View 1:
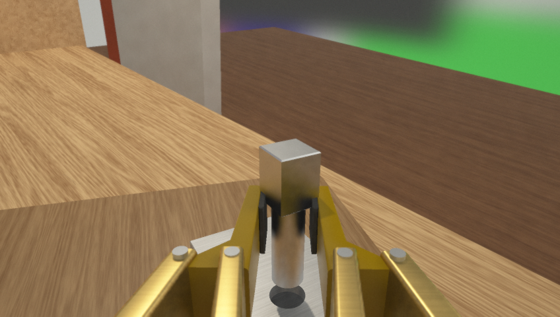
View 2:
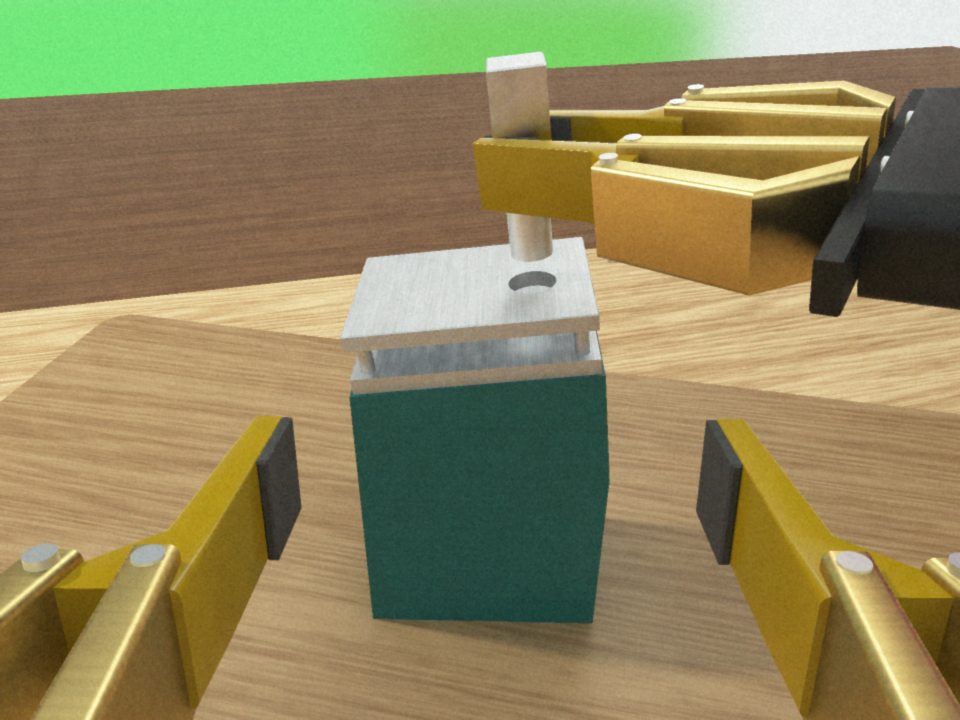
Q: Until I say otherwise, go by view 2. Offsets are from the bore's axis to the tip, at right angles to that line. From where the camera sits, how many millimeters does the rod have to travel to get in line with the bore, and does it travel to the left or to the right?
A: 0.8 mm, to the left
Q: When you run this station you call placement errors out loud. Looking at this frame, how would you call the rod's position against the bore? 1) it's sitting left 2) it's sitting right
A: 2
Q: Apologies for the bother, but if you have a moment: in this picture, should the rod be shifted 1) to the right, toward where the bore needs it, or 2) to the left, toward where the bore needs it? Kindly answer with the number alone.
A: 2
